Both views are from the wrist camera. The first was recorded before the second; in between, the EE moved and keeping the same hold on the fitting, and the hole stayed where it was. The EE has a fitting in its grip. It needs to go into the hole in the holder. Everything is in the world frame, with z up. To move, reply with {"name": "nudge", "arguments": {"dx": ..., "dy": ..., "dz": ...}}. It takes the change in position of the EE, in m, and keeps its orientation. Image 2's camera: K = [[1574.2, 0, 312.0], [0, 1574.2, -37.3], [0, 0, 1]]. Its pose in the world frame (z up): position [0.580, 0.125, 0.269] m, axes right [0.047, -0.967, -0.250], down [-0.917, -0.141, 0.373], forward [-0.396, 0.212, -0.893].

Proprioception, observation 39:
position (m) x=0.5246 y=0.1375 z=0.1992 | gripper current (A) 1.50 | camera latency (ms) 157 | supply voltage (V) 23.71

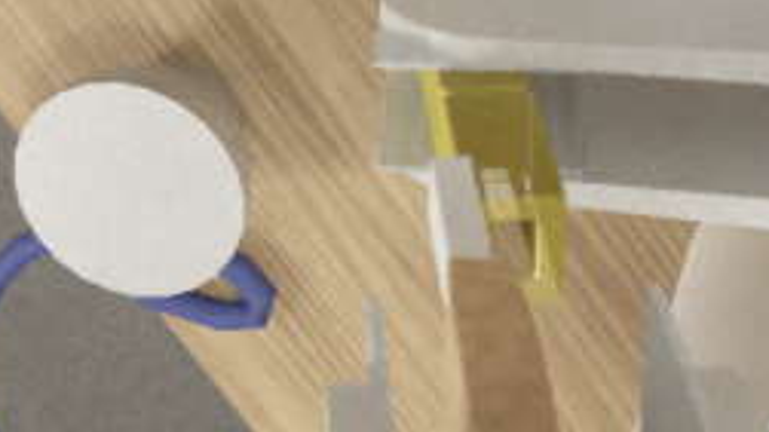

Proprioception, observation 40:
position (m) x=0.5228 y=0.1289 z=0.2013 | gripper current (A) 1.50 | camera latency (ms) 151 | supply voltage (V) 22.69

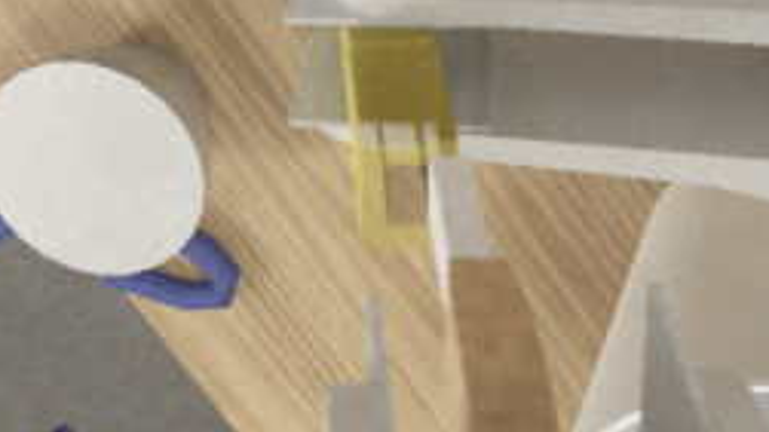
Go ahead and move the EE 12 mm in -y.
{"name": "nudge", "arguments": {"dx": 0.0000, "dy": -0.0120, "dz": 0.0000}}
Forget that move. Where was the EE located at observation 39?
x=0.5246 y=0.1375 z=0.1992
